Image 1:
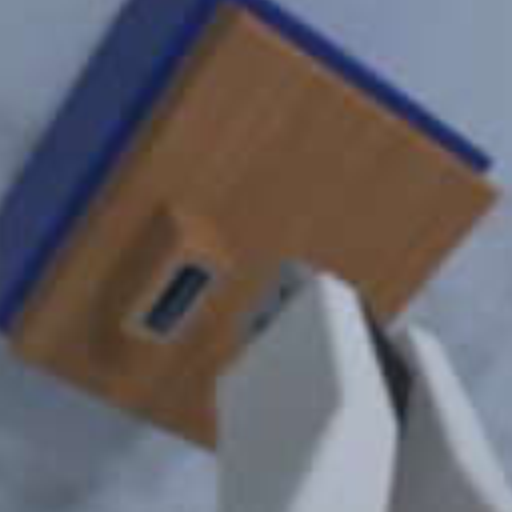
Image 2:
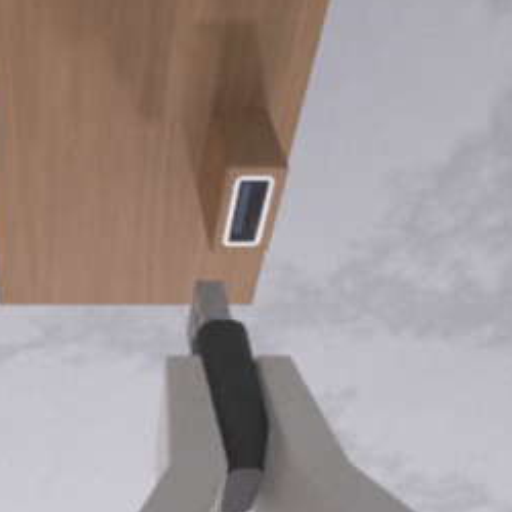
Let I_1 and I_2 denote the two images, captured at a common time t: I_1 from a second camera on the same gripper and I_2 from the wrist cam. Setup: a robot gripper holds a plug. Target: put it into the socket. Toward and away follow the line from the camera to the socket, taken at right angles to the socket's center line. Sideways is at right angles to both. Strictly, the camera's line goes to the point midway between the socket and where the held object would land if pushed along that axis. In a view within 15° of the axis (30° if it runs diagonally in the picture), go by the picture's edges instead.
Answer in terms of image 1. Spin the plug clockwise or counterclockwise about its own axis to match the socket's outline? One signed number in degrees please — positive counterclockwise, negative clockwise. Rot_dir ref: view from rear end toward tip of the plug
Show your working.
Across its tip, its midline runs from [249, 328] to [301, 261]
Matched to the socket, that would run from [249, 328] to [301, 261]
So it's rolled about 0°
Final answer: 0
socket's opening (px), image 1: [175, 300]
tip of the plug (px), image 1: [275, 295]
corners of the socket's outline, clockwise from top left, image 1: [185, 260], [212, 275], [165, 338], [138, 324]
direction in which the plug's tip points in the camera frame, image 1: [-0.10, -0.47, 0.88]
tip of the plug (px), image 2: [203, 306]
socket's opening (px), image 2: [247, 212]
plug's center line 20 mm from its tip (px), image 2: [221, 399]
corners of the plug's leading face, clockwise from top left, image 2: [195, 279], [223, 279], [211, 332], [185, 332]
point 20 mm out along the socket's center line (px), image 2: [271, 293]
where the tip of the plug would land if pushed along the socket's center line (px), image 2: [195, 265]
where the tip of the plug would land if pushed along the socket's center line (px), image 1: [257, 262]
